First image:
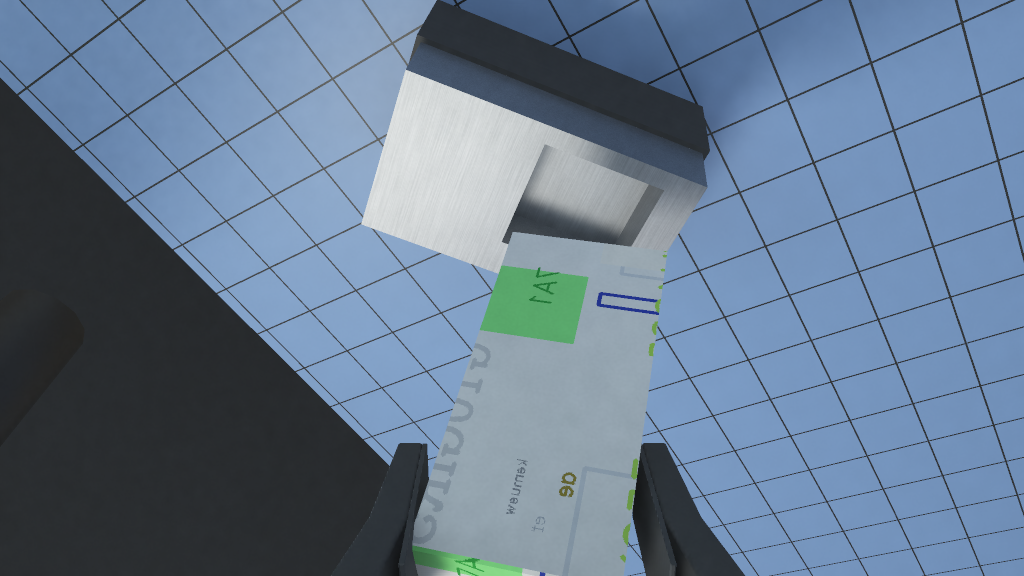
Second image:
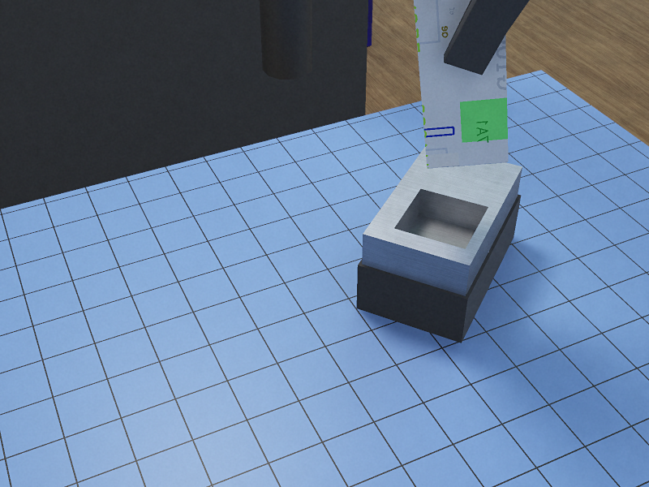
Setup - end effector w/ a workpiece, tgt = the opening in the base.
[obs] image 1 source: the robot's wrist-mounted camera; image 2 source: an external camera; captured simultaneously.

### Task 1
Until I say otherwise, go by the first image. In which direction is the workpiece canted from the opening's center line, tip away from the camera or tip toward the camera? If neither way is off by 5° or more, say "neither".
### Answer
toward
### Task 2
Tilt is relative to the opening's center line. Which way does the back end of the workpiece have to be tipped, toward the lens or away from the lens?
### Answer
Toward the lens
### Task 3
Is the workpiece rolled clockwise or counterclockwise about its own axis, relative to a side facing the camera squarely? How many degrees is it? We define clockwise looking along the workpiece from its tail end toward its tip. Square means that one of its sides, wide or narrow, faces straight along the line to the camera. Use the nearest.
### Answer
counterclockwise, 7.0°
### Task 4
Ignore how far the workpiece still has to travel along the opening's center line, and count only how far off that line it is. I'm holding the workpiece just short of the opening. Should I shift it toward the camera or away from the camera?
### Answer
I should shift it away from the camera.
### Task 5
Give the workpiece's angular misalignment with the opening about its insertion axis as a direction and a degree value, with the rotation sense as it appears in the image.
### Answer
anticlockwise 21.0 deg
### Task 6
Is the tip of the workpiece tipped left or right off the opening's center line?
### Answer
right
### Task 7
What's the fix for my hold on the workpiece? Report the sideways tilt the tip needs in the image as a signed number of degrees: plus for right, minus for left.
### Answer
-6.3°
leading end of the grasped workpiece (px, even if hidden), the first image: [586, 292]
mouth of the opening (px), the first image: [579, 217]
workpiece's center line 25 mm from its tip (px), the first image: [570, 367]
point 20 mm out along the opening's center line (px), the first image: [576, 254]
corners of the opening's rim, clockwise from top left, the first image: [544, 144], [664, 190], [610, 281], [501, 241]
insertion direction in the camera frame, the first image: [0.12, -0.62, 0.77]
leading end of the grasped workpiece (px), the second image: [465, 148]
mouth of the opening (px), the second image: [442, 217]
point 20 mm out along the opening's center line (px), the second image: [445, 187]
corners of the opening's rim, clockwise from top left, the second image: [420, 188], [488, 207], [465, 249], [394, 228]
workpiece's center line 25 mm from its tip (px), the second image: [463, 100]
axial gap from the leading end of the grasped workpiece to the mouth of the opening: 47 mm
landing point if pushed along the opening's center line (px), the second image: [456, 222]
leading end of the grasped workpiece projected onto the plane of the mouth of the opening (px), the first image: [593, 197]
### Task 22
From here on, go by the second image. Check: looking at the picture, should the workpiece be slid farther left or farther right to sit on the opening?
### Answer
Farther left
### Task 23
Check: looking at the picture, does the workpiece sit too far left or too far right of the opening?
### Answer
Too far right
